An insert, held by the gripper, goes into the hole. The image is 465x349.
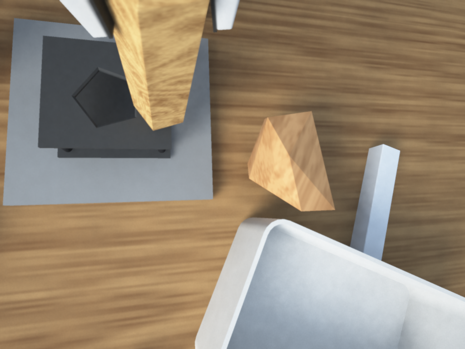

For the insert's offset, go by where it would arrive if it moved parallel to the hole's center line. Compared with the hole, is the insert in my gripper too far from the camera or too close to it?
It's too close to the camera.
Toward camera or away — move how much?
10.7 mm away from the camera.
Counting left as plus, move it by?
25.9 mm
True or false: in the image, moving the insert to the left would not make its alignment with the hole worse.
True
